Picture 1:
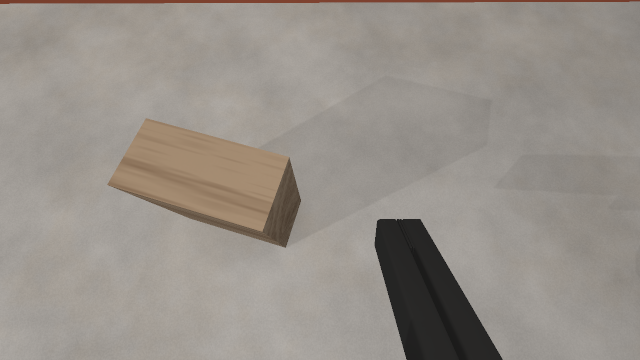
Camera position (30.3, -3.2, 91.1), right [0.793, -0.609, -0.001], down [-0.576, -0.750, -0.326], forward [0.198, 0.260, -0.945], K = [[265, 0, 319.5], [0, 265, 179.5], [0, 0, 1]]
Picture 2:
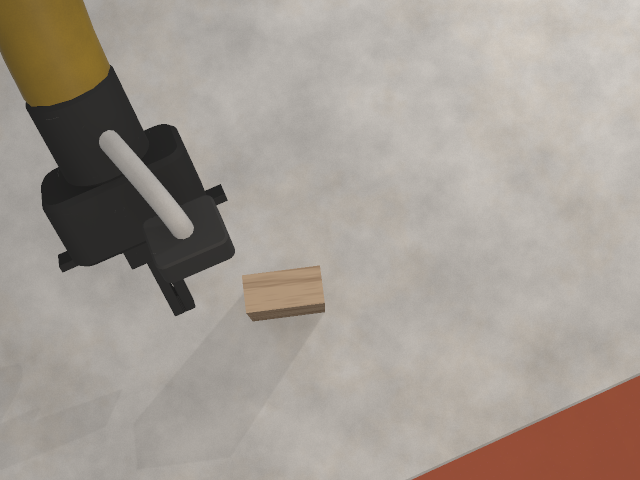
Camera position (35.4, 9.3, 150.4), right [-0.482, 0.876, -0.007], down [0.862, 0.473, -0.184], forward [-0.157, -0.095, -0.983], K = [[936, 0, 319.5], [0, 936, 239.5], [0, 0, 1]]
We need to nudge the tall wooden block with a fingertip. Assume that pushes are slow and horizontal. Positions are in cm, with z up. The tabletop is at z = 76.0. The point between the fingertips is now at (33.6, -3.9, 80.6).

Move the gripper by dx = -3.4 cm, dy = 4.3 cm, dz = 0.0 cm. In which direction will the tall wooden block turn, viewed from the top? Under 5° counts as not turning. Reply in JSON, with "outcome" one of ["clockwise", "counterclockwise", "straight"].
{"outcome": "straight"}

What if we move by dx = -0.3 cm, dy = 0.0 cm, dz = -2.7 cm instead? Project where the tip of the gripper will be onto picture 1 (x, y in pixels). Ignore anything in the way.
(377, 244)

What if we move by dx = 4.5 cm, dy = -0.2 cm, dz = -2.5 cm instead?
(450, 189)

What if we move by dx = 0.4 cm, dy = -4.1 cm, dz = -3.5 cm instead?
(443, 306)

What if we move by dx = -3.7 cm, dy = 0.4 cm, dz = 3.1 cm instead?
(313, 293)

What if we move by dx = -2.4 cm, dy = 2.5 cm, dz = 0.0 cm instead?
(310, 220)

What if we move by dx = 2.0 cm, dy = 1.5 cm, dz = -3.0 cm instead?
(389, 194)
